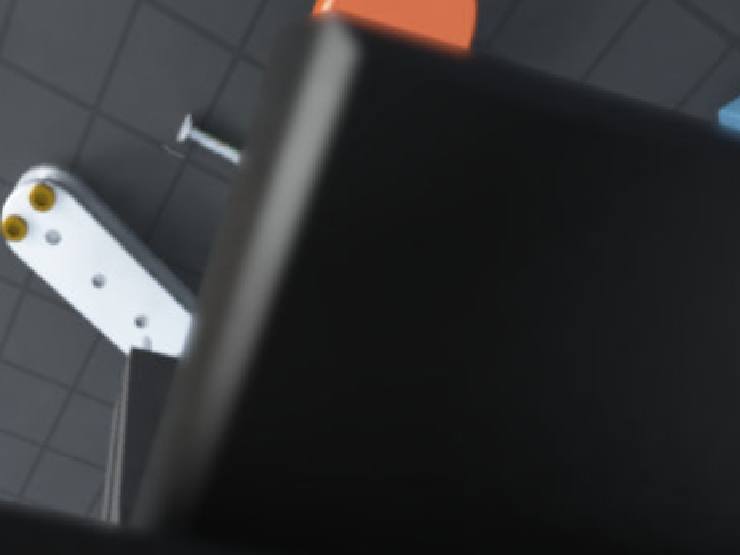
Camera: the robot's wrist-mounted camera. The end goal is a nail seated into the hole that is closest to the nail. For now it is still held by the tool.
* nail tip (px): (145, 335)
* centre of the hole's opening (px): (141, 321)
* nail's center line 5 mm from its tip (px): (145, 342)
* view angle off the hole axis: 25°
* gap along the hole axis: 4.4 mm
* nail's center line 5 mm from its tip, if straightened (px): (145, 344)
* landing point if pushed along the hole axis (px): (145, 328)
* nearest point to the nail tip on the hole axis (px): (141, 328)

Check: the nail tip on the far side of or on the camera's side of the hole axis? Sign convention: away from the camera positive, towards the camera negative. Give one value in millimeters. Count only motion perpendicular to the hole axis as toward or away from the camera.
2.1

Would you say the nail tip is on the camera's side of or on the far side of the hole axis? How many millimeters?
far side, 2.1 mm

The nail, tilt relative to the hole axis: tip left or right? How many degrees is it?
right, 1°

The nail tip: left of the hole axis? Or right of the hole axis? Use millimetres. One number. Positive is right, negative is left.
1.0

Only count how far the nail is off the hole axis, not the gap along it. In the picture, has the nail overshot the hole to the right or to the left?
It has overshot to the right.
